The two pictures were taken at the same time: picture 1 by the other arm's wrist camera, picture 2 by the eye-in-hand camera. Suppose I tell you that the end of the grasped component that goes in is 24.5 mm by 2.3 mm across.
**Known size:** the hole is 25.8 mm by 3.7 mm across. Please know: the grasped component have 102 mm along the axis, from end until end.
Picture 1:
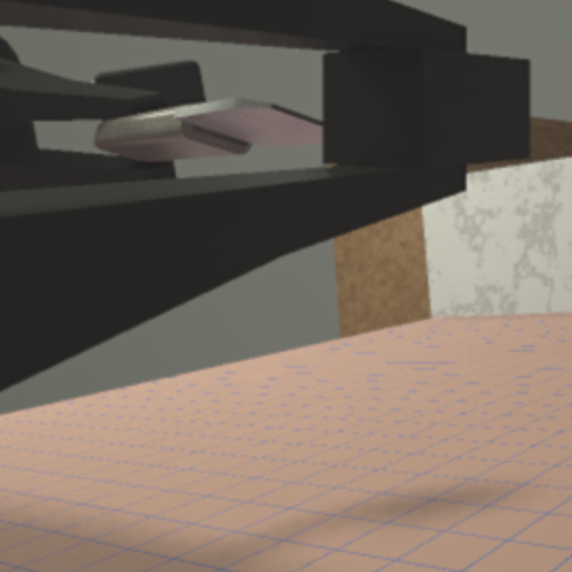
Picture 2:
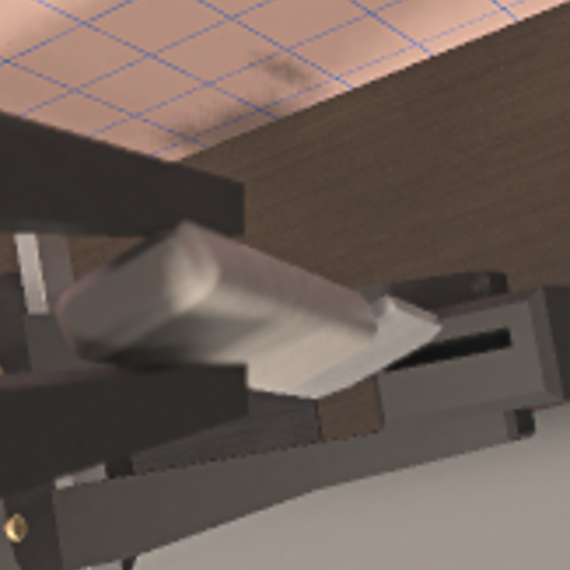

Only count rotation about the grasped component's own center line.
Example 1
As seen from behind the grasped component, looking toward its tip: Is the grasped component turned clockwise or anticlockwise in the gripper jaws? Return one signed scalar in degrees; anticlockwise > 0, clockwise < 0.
+29
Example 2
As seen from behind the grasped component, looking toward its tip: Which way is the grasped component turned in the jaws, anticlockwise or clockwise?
anticlockwise
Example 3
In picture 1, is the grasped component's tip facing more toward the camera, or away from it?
toward
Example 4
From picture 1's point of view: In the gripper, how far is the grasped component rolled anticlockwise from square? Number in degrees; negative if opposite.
-29
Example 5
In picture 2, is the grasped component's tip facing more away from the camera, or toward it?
away
